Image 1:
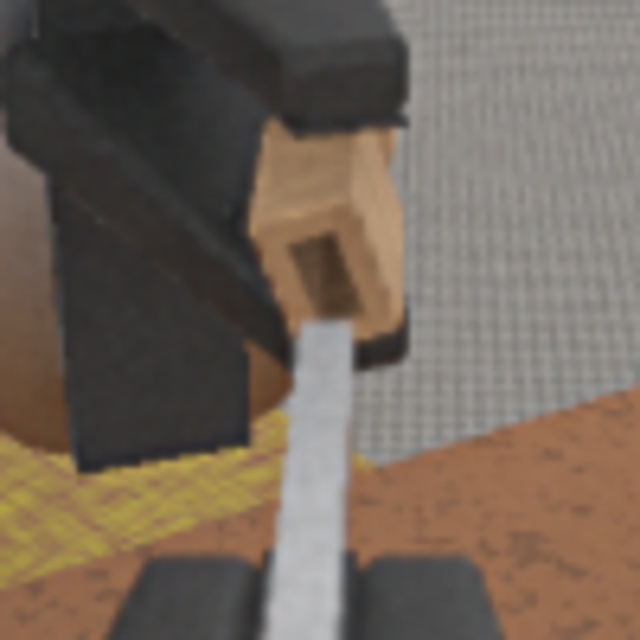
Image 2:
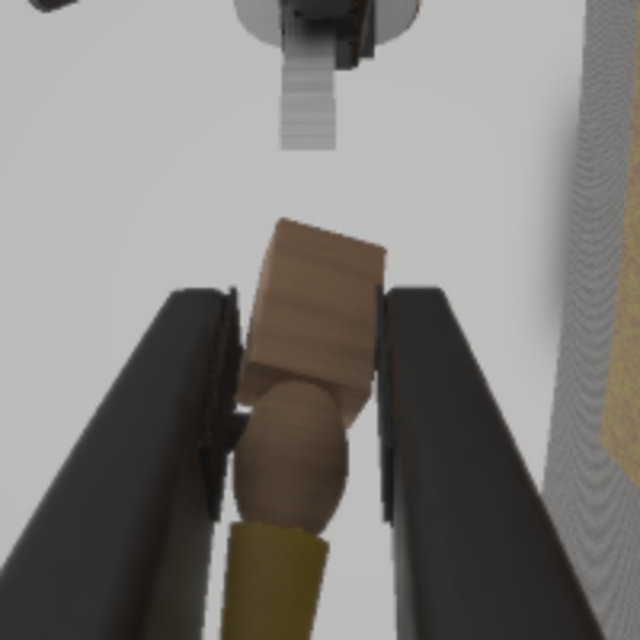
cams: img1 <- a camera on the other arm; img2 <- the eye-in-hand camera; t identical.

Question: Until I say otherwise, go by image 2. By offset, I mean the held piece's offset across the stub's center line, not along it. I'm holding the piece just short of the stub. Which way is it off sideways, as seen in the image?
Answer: Right.
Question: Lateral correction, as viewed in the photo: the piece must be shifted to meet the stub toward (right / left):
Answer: Left
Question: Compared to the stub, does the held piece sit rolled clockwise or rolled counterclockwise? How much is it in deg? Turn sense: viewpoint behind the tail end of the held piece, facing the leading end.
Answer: 18 deg clockwise
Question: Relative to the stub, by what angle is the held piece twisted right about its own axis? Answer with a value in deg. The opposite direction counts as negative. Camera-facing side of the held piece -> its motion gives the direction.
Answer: 18
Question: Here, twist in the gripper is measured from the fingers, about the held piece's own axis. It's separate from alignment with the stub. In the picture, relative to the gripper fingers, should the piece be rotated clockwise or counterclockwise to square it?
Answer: It should be rotated counterclockwise.
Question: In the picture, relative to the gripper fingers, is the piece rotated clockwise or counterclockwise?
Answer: It's rotated clockwise.
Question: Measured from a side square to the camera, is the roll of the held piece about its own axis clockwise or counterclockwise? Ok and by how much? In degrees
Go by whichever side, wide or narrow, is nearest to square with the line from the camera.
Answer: 10 deg clockwise
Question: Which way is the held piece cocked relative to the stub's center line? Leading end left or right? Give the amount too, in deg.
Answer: 7 deg right
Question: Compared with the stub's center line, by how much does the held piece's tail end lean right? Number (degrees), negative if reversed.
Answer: -7
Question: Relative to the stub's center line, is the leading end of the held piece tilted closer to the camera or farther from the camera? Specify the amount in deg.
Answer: 1 deg closer
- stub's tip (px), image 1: [327, 373]
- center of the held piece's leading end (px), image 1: [326, 279]
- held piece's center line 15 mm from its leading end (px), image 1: [334, 178]
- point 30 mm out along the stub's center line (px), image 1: [341, 194]
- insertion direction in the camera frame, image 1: [0.00, 0.55, -0.84]
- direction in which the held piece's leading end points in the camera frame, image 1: [-0.01, 0.65, -0.76]
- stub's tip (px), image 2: [307, 140]
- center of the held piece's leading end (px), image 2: [323, 254]
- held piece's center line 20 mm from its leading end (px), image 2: [295, 430]
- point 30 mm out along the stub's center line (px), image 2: [306, 360]
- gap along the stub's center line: 18 mm
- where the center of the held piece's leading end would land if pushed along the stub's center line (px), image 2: [322, 135]
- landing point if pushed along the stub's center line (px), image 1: [316, 398]
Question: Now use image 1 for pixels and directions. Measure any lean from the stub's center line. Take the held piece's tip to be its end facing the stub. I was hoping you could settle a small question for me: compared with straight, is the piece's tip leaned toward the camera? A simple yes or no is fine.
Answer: No
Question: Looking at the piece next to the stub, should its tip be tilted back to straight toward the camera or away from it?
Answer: Its tip should be tilted back toward the camera.
